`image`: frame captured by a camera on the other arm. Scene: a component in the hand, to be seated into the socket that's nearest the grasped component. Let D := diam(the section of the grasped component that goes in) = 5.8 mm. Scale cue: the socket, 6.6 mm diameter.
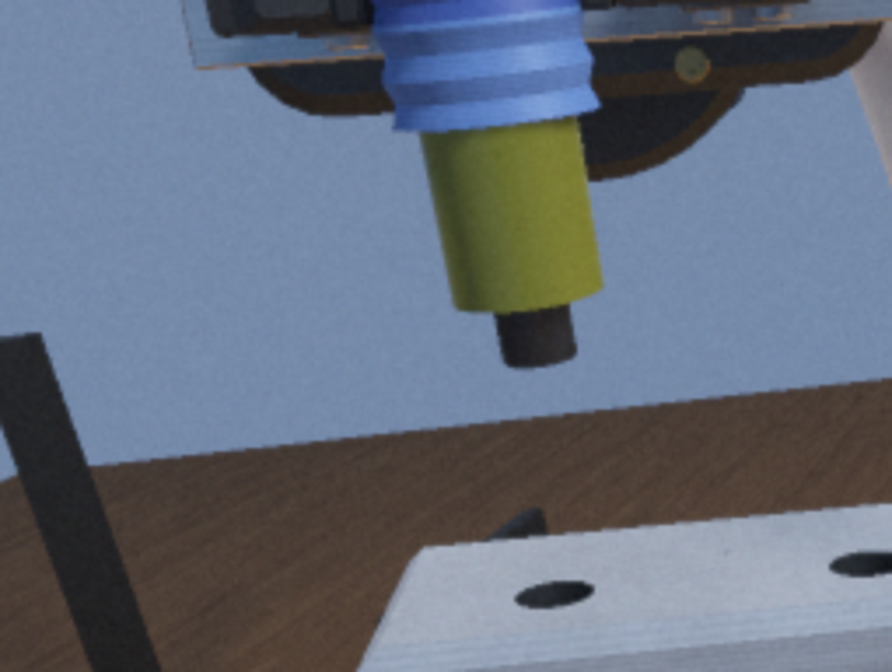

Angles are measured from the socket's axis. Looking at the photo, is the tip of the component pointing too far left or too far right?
It's pointing too far right.

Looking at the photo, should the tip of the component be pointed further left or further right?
It should be pointed further left.

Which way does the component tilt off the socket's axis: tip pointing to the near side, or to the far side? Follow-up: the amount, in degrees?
2° to the far side

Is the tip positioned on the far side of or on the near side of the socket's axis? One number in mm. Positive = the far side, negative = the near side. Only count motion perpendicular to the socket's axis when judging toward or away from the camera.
0
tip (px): [540, 359]
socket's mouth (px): [554, 594]
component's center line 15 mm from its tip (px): [504, 160]
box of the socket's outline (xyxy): [513, 580, 595, 608]
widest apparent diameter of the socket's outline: 82 px
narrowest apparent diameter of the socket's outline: 27 px
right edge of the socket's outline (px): [595, 588]
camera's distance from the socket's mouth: 13.7 cm
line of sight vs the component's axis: 77°
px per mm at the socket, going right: 12.4
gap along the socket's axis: 19 mm
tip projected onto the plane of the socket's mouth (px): [574, 593]
